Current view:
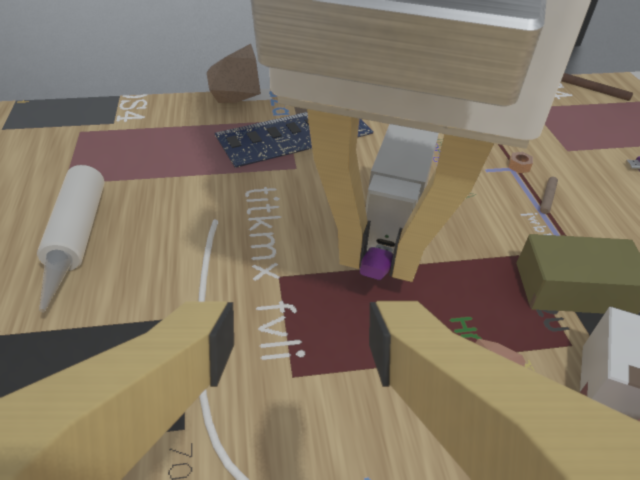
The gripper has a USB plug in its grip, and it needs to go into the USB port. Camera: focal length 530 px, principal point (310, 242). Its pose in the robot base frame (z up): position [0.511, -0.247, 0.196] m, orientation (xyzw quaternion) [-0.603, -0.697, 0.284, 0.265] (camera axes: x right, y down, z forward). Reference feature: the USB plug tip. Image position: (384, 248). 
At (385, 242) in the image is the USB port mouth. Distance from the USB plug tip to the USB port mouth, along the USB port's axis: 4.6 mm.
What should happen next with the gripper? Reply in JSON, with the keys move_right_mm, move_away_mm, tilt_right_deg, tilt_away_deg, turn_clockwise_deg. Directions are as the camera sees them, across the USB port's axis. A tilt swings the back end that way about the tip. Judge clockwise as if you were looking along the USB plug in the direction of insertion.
{"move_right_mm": -0.2, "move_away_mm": 0.7, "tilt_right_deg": 5, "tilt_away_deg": 15, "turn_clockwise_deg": 0}

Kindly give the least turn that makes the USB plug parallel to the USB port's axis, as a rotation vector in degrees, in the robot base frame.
[3, 15, 4]

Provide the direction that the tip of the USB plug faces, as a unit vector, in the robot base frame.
[-0.93, 0.24, -0.26]

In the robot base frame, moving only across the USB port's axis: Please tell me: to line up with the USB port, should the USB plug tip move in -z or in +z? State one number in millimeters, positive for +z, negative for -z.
-1

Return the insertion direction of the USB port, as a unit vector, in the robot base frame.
[-0.98, 0.18, 0.00]
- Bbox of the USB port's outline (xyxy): [376, 238, 394, 246]
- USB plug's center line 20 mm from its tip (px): (374, 267)
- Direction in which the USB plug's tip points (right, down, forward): [0.35, -0.43, 0.83]
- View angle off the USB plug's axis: 30 degrees
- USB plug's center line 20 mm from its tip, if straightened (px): (375, 277)
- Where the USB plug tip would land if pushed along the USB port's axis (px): (386, 241)
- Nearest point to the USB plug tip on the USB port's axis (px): (383, 249)
